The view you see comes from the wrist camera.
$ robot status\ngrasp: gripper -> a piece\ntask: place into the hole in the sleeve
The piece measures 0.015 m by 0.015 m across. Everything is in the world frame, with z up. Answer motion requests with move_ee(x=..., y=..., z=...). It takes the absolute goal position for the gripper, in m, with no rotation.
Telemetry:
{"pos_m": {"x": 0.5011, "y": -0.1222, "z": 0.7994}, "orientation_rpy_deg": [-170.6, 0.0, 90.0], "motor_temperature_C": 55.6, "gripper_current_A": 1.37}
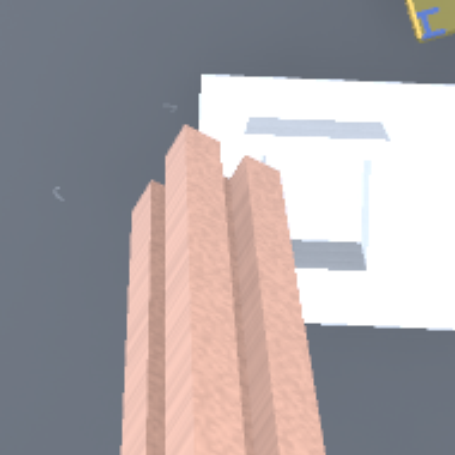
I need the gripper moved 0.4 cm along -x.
move_ee(x=0.4971, y=-0.1222, z=0.7994)
